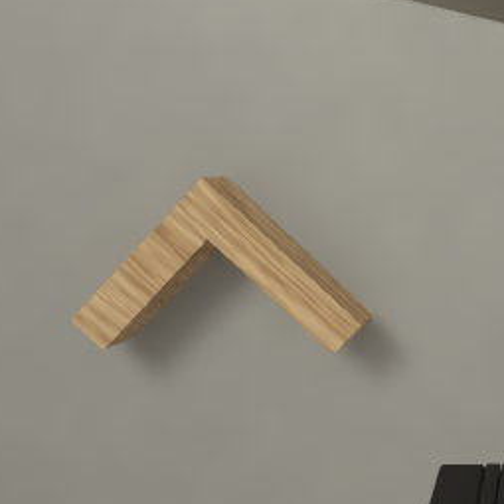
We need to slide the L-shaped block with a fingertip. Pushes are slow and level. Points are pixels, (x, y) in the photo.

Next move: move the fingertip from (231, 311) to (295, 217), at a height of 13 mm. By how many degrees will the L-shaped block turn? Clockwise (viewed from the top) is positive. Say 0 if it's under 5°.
-29
